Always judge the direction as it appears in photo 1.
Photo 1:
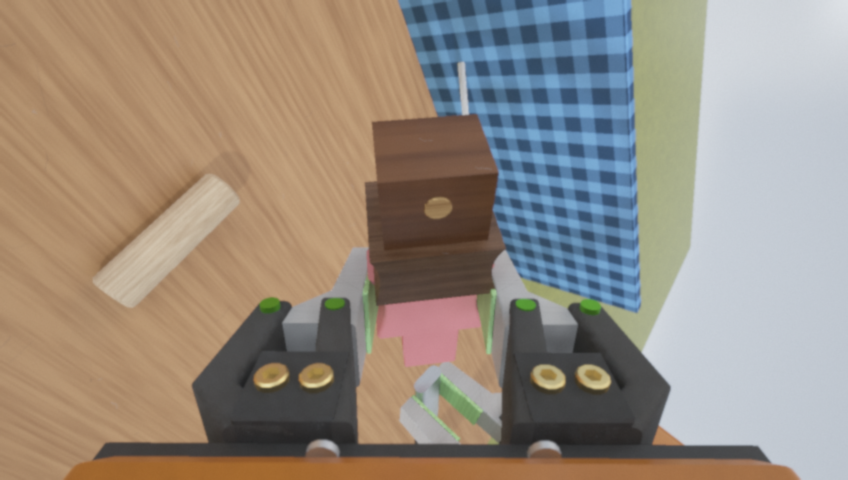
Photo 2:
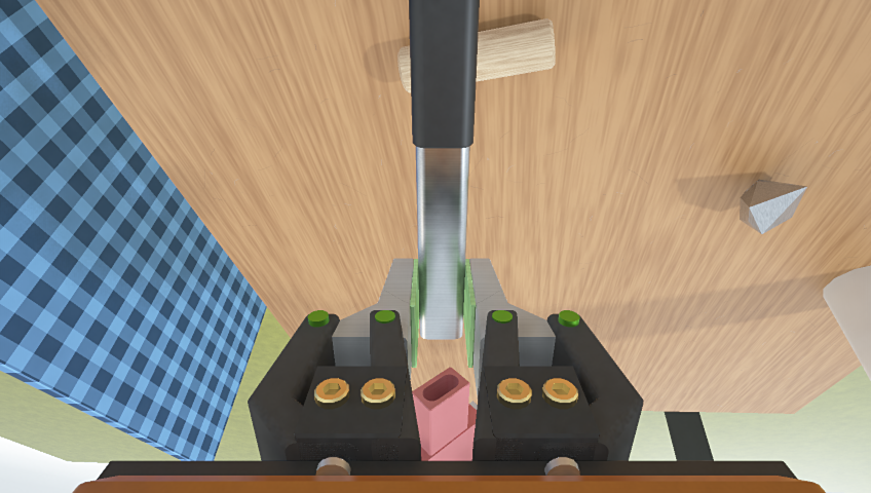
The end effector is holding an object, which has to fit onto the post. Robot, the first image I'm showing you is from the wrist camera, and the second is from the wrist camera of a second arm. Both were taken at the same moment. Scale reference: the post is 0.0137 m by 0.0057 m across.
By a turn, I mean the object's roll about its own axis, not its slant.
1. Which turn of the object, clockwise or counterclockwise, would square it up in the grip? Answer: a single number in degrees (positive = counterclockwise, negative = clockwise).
-8
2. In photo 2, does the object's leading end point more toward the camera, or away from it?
Toward
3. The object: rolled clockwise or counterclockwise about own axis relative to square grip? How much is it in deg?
8 deg counterclockwise
